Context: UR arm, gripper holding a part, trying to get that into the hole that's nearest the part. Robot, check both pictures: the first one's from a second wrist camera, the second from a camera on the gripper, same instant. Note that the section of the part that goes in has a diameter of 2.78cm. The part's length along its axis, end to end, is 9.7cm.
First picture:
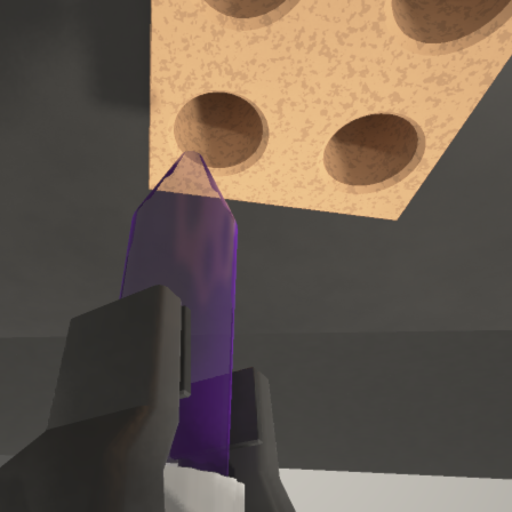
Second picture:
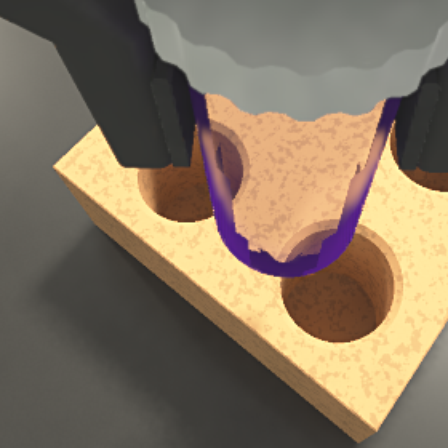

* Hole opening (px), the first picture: (217, 137)
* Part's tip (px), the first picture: (191, 160)
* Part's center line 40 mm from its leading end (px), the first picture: (179, 278)
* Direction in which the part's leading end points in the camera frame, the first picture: [0.08, -0.90, 0.43]
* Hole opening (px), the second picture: (337, 281)
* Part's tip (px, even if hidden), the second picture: (284, 246)
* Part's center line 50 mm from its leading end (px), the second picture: (291, 146)
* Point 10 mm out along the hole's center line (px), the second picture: (340, 270)
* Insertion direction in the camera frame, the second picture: [-0.02, 0.50, 0.87]
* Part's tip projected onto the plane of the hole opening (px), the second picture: (284, 277)
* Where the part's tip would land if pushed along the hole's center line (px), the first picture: (198, 103)
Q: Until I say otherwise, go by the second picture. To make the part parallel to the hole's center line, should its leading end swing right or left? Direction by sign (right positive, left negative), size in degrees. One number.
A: 2
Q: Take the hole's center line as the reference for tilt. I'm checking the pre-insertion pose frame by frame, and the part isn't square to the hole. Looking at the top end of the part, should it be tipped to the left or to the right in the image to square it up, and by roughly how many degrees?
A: To the left, about 2°
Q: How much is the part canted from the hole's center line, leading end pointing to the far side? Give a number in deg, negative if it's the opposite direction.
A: 0
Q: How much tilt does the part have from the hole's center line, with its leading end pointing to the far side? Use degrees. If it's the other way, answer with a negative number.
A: 0
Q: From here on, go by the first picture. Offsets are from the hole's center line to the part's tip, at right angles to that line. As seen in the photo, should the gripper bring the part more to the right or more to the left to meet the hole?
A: It should bring it more to the right.
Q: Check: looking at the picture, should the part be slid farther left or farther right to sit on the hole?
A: Farther right
